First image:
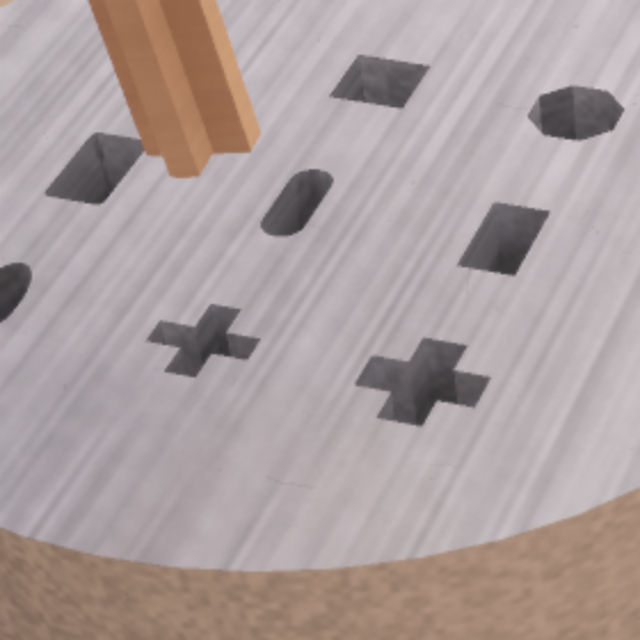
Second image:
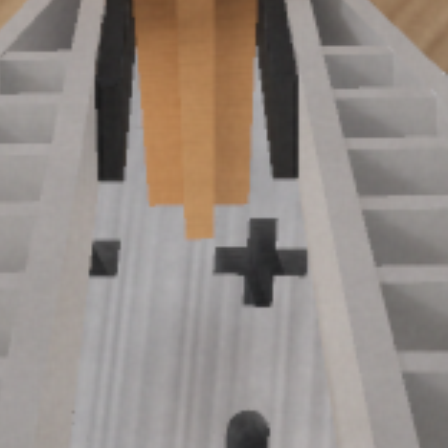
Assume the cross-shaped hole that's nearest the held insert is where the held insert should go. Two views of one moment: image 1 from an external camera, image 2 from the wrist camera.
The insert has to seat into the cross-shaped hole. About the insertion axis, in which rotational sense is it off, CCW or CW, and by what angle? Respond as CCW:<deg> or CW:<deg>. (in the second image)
CCW:6
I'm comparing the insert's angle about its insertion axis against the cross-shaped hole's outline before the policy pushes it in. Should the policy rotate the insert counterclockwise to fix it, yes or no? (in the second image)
No.
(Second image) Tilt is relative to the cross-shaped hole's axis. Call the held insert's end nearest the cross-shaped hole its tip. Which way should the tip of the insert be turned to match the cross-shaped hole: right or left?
Right
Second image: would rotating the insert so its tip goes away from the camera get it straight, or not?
no
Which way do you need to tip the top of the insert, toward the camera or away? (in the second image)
away
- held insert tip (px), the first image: (205, 148)
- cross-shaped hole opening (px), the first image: (203, 340)
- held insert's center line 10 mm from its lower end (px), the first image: (171, 52)
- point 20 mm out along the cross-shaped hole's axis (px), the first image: (168, 171)
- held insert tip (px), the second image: (198, 194)
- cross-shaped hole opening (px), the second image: (260, 261)
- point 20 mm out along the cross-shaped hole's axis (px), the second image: (234, 188)
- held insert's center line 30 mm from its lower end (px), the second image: (196, 59)
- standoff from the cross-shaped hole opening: 22 mm
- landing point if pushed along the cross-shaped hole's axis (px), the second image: (230, 274)
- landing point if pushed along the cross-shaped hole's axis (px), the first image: (241, 335)
